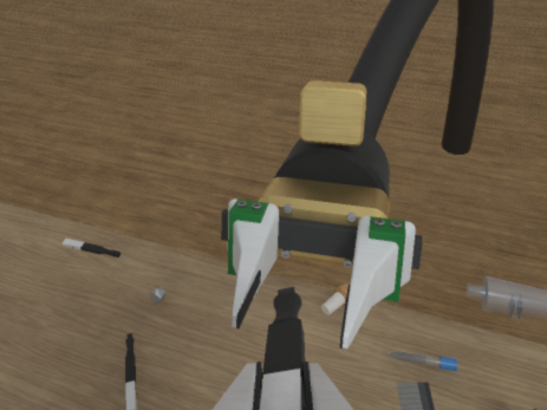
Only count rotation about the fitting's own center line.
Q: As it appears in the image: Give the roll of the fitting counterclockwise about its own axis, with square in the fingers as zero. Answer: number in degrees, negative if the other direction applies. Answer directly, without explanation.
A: 11
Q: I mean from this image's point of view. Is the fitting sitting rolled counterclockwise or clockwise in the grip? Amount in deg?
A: 11° counterclockwise
